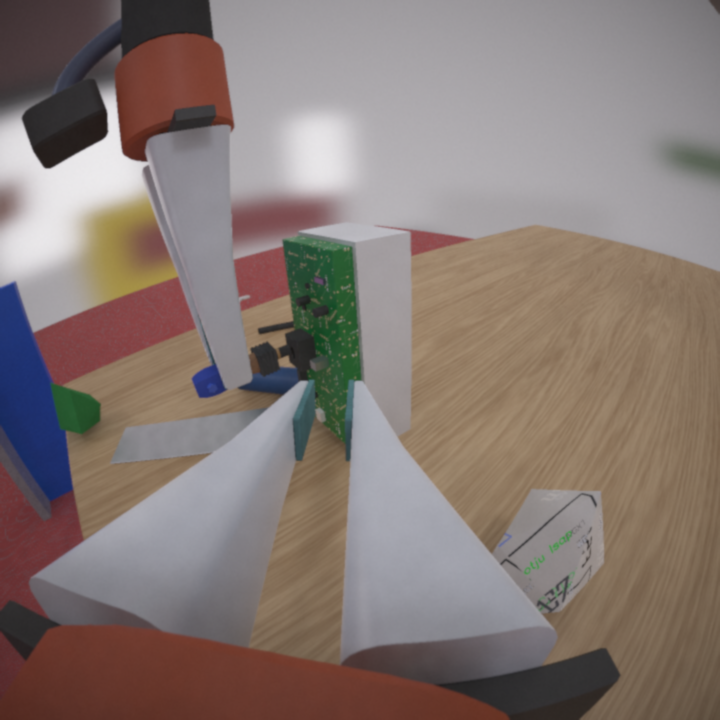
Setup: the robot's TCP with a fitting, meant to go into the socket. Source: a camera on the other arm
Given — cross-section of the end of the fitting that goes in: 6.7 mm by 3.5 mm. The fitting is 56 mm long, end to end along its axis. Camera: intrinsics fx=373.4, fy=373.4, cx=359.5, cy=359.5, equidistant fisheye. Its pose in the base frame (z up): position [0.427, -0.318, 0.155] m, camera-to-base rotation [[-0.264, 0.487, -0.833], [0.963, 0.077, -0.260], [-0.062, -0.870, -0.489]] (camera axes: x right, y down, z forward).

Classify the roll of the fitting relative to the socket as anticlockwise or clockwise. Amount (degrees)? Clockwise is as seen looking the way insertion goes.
Hard to tell from this view: somewhere between 28° clockwise and 11° anticlockwise. I'd look again from closer, or from another side.
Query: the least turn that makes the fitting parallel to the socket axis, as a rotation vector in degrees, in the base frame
[-2, -2, 2]
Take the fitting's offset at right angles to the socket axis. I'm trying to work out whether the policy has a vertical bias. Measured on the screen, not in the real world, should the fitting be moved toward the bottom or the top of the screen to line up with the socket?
Bottom
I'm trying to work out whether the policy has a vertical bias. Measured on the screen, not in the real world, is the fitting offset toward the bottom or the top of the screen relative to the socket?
Top
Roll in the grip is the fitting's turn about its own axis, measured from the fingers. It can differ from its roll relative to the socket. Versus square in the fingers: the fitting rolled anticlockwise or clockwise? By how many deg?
Hard to tell from this view: probably between 27° clockwise and 12° anticlockwise. I'd look again from closer, or from another side.
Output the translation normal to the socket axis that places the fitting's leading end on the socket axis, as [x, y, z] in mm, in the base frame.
[0.7, 1.0, -2.4]
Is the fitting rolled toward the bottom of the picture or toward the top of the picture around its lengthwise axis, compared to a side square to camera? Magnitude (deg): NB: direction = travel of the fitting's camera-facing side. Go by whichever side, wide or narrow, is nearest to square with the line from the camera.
Hard to tell from this view: somewhere between 4° down and 43° down. I'd look again from closer, or from another side.
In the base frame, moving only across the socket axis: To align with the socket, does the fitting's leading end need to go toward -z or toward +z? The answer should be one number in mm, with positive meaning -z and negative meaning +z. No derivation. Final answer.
2.4
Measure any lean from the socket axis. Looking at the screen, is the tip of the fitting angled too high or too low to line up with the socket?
Too high
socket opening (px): (292, 353)
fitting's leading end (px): (288, 349)
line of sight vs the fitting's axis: 73°
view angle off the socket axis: 70°
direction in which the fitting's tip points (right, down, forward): [0.82, -0.37, 0.44]
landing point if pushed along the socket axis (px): (291, 348)
